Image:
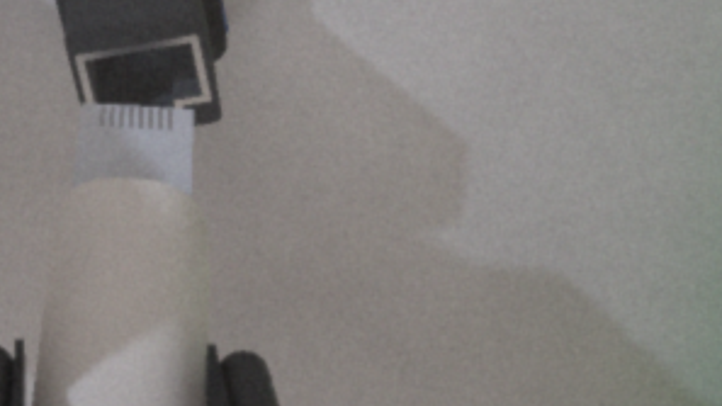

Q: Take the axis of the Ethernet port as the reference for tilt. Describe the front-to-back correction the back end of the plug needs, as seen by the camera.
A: Leaning toward the camera
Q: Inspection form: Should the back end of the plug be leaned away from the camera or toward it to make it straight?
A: The back end should be leaned 4.2° toward the camera.
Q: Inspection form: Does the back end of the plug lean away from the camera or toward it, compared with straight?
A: The back end leans 4.2° away from the camera.
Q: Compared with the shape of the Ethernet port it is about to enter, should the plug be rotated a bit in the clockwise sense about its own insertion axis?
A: No
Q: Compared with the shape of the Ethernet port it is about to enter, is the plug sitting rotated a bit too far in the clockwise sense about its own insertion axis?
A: Yes
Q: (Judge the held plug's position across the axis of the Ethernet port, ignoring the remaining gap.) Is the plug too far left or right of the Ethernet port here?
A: left
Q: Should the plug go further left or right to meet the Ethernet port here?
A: right
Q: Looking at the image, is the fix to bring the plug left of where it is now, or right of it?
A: The fix is to bring it right.
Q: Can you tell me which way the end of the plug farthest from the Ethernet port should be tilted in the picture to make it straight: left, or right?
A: Right
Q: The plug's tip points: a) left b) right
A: b
